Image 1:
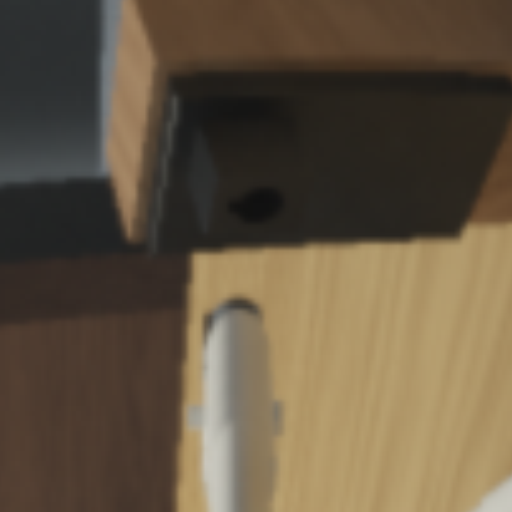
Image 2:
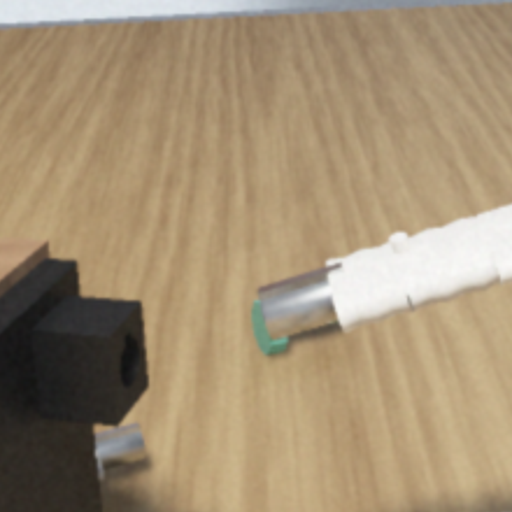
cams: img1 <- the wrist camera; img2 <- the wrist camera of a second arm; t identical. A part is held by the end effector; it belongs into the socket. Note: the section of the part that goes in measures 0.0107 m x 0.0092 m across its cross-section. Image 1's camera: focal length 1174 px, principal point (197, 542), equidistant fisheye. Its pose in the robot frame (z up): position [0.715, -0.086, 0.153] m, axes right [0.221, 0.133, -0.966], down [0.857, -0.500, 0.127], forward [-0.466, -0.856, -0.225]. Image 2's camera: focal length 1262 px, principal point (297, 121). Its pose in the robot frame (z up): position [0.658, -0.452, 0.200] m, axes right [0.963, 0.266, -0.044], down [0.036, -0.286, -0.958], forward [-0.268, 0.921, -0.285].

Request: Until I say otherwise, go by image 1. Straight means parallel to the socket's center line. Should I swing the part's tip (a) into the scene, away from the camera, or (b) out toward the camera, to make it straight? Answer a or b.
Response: b
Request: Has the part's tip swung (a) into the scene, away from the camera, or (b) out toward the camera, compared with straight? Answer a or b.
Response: a
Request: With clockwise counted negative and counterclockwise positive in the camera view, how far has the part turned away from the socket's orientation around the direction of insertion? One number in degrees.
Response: +7°
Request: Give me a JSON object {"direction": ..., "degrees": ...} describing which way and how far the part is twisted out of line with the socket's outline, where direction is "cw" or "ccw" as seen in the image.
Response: {"direction": "ccw", "degrees": 7}
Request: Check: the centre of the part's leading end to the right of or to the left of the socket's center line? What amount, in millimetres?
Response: Left, 10.6 mm
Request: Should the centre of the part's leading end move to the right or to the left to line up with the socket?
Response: Right
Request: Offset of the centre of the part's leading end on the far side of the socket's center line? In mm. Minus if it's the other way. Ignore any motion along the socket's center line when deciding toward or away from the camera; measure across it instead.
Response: -5.6
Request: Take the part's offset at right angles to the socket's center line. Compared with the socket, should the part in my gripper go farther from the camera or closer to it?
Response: It should go farther from the camera.
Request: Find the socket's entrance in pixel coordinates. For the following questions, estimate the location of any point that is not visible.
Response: (260, 205)
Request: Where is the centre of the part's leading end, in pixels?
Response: (238, 317)
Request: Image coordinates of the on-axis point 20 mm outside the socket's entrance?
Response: (287, 280)
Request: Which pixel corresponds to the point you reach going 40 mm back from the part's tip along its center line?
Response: (240, 462)
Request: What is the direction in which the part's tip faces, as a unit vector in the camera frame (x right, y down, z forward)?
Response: [0.02, -0.69, 0.72]
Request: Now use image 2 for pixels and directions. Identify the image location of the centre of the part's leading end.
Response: (266, 317)
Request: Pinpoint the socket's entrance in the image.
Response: (130, 362)
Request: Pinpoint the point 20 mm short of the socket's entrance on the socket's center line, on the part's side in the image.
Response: (224, 371)
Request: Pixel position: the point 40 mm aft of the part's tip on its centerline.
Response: (465, 256)
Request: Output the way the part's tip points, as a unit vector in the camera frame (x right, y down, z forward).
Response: [-0.95, 0.30, 0.07]
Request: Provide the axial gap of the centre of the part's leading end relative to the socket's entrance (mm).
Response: 29.0 mm
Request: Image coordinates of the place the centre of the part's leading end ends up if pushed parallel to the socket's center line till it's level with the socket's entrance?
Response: (127, 306)
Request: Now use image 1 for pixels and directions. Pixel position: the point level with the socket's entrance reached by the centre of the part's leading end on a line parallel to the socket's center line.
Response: (201, 204)
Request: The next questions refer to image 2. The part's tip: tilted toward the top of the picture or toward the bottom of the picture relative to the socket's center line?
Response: Down
